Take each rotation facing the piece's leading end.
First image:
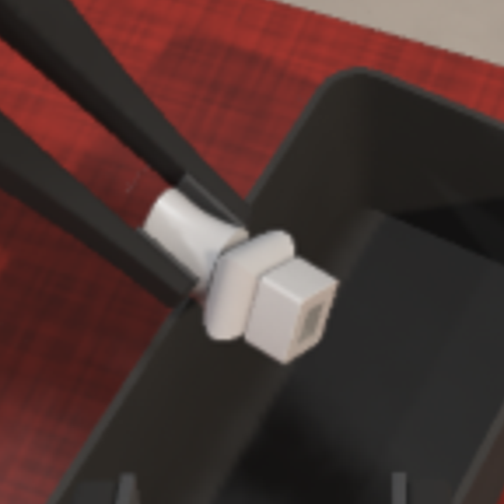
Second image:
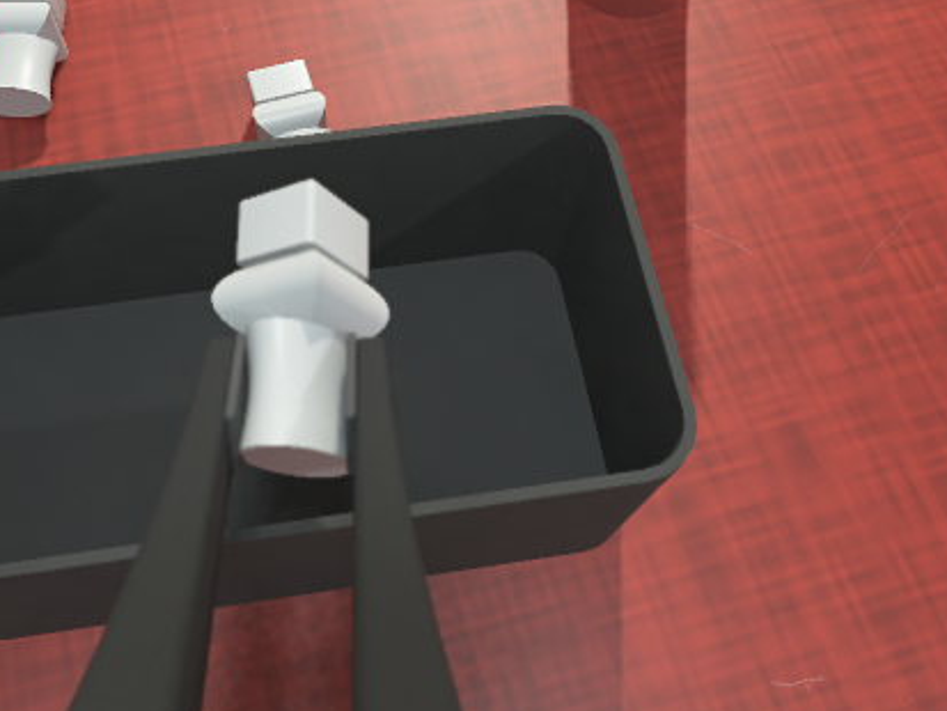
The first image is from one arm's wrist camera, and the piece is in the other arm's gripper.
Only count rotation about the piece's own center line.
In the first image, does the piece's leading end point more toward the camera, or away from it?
toward
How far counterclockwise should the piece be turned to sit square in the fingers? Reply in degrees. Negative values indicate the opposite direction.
31.4
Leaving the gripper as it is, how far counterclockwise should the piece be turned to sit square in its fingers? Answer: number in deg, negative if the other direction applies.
31.4
